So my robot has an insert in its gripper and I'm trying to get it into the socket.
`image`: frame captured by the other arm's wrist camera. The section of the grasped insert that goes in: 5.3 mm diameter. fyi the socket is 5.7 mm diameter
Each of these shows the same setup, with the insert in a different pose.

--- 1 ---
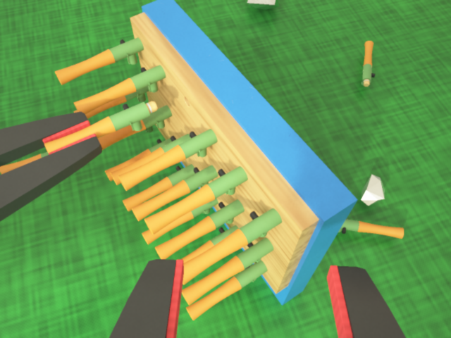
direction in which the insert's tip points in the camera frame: [0.86, -0.43, 0.26]
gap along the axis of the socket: 17 mm

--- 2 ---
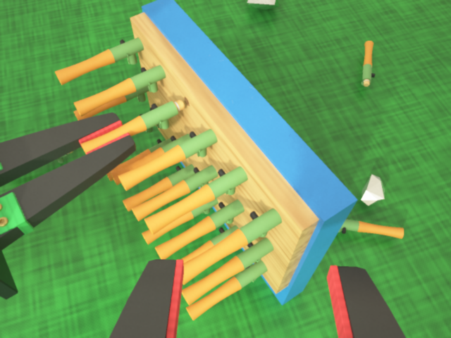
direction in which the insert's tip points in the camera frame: [0.84, -0.46, 0.29]
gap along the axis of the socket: 3 mm

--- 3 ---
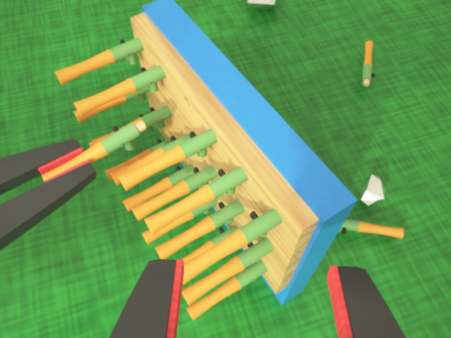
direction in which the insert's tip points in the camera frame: [0.82, -0.53, 0.20]
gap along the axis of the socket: 26 mm
